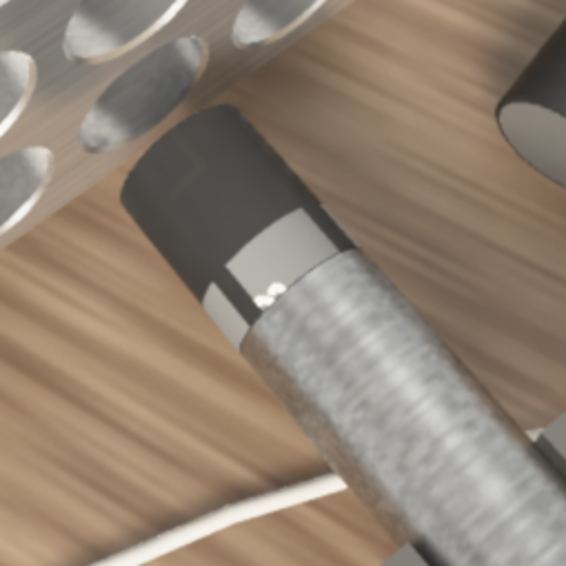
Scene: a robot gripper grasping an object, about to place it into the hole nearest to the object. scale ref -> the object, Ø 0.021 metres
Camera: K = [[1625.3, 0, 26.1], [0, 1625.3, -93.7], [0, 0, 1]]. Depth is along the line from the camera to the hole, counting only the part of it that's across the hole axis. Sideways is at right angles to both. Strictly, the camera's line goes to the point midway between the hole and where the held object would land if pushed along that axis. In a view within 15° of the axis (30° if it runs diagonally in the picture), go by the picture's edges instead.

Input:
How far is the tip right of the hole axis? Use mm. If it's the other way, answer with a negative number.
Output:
-1.8
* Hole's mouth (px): (144, 96)
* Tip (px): (178, 155)
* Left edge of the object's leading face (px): (121, 204)
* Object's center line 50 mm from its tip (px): (429, 452)
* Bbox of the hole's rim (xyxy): [83, 40, 204, 150]
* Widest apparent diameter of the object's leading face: 151 px
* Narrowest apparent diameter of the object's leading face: 53 px
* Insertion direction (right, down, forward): [-0.57, -0.65, 0.50]
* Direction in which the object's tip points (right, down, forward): [-0.57, -0.65, 0.50]
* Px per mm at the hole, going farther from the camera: 2.7
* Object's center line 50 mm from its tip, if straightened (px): (431, 452)
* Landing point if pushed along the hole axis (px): (134, 103)
